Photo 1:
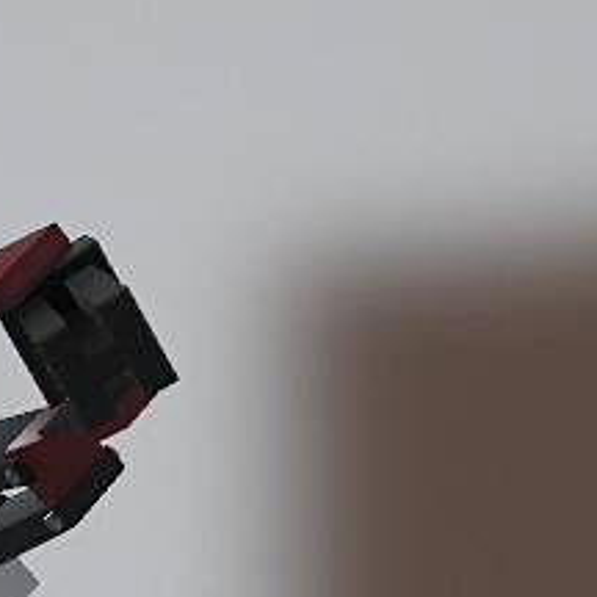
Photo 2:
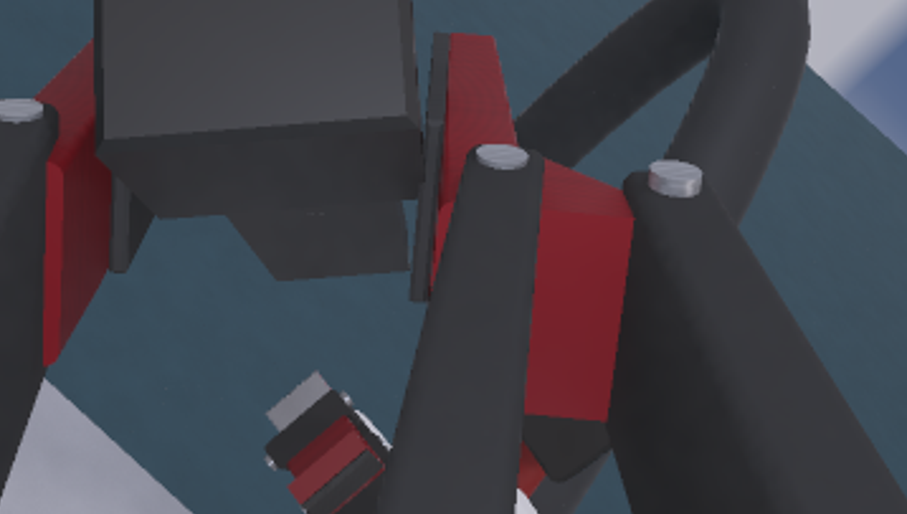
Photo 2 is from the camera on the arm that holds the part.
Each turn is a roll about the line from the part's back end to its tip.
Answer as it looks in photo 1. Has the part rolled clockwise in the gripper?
yes
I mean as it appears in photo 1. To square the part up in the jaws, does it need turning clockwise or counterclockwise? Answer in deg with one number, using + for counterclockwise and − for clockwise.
10
